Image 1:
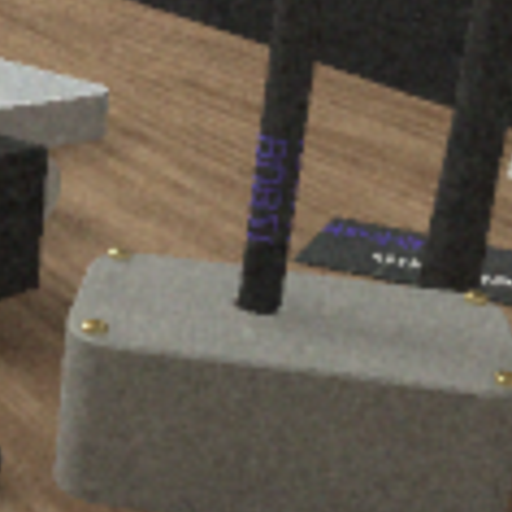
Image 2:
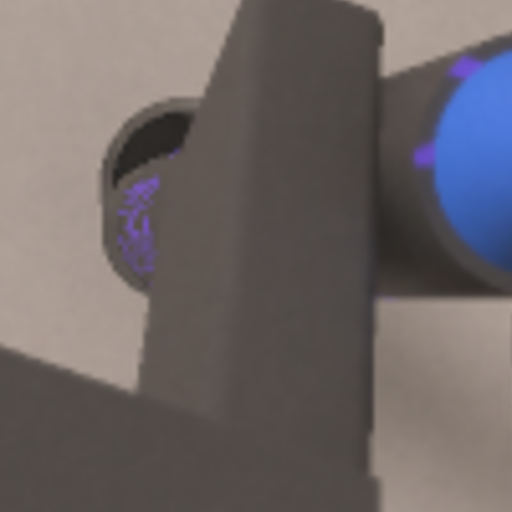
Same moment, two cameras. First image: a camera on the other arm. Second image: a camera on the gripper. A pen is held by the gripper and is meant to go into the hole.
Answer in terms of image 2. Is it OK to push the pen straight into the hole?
No. Swing the pen's rear end 3° down in the image, pivoting on its leading end. Move the pen 1.0 mm right and 2.5 mm up in the image. Then push it straight in.
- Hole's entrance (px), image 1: [259, 305]
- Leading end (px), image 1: [259, 308]
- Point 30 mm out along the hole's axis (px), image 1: [282, 144]
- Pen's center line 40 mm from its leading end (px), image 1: [288, 87]
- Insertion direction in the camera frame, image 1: [-0.10, 0.90, 0.41]
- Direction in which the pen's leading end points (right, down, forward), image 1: [-0.10, 0.92, 0.37]
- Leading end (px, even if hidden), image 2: [169, 229]
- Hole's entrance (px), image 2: [186, 184]
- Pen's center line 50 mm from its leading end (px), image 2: [270, 211]
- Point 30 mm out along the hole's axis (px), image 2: [238, 195]
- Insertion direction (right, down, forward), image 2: [-0.15, 0.15, 0.98]
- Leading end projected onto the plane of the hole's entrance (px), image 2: [169, 229]
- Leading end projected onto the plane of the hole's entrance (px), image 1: [258, 310]
